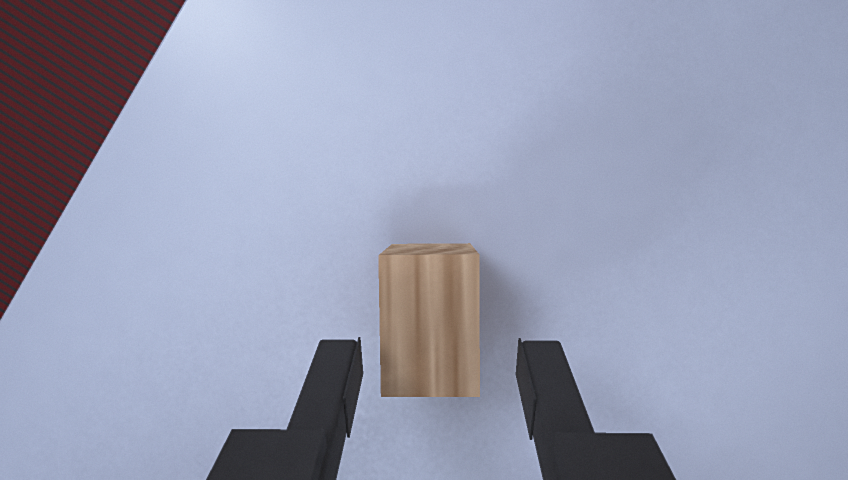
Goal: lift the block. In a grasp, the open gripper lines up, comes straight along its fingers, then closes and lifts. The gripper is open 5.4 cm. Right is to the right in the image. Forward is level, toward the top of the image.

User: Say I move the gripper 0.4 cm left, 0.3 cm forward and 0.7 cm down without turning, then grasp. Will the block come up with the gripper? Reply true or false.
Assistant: true

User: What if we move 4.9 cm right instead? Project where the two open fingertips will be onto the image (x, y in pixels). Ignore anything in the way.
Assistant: [502, 356] and [660, 357]

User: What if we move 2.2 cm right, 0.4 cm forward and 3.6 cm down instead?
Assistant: [427, 319] and [556, 320]

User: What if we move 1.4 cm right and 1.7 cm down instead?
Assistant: [406, 342] and [548, 343]

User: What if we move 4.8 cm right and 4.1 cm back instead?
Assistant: [497, 471] and [652, 473]

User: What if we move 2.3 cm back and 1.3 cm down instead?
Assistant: [368, 403] and [510, 404]

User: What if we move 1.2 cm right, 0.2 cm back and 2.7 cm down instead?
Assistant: [403, 339] and [537, 340]

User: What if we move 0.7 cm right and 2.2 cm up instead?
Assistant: [373, 378] and [552, 379]

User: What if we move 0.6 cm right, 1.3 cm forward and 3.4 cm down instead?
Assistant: [387, 299] and [517, 299]
